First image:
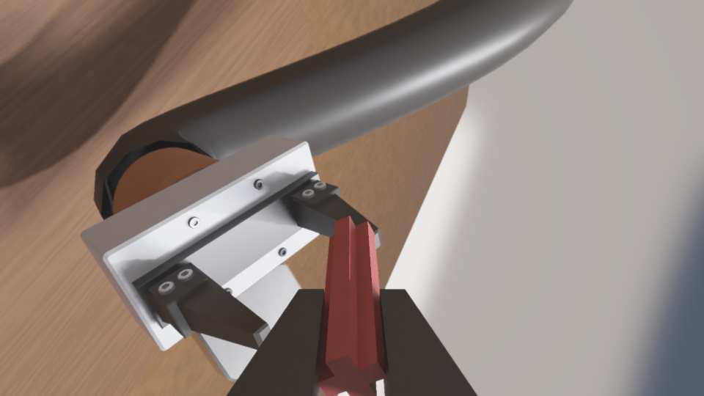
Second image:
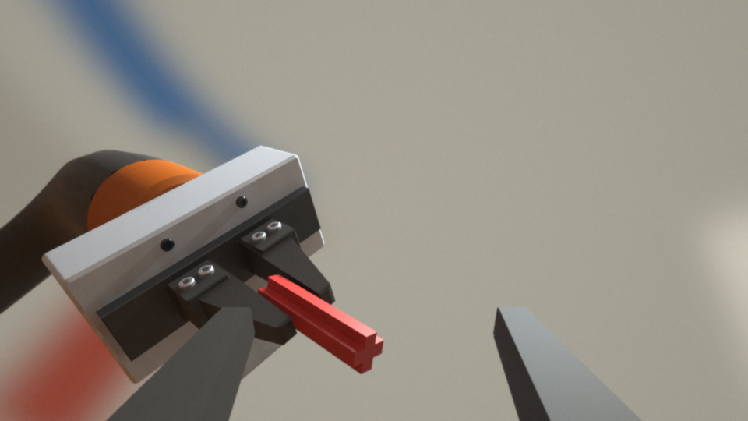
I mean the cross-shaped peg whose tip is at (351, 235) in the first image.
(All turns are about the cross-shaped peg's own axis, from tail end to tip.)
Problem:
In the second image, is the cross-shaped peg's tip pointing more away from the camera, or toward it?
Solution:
toward

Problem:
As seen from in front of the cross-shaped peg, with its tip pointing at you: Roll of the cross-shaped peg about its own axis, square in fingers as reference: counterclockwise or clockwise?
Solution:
clockwise

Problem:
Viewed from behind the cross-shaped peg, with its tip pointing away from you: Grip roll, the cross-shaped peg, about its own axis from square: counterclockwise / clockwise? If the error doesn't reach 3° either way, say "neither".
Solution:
counterclockwise

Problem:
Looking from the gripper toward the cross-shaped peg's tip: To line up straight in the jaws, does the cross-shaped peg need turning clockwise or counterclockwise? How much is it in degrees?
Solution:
26° clockwise

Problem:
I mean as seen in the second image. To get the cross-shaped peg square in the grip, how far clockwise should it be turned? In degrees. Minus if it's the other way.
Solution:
-26
